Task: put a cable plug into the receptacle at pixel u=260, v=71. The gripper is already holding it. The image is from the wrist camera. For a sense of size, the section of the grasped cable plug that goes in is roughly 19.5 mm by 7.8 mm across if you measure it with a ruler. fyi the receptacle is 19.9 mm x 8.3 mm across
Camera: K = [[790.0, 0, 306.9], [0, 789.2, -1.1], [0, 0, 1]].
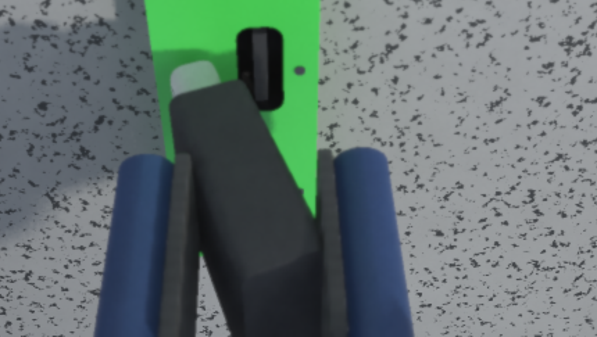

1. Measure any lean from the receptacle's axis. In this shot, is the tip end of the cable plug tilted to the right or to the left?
It's tilted to the left.

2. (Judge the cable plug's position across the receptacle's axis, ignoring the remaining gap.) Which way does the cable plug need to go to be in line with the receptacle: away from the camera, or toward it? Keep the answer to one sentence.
It needs to go toward the camera.

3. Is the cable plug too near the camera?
No

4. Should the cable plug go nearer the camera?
Yes

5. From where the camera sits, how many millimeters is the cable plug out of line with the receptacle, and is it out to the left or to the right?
11 mm, to the left
